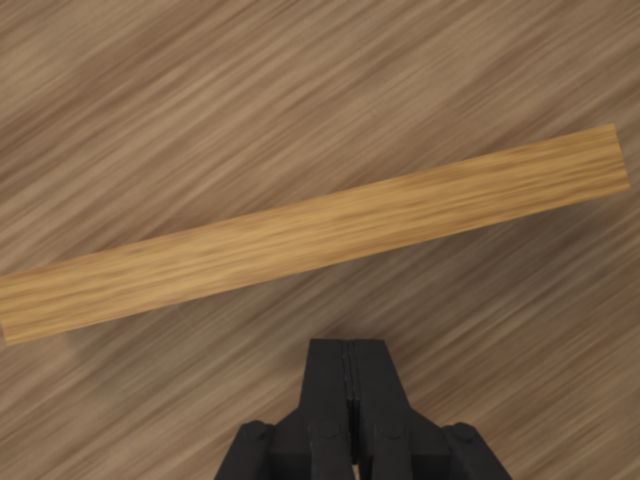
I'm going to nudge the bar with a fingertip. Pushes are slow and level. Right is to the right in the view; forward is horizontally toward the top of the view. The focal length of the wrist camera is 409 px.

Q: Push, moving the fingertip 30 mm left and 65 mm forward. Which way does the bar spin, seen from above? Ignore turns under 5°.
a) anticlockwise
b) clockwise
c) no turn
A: b
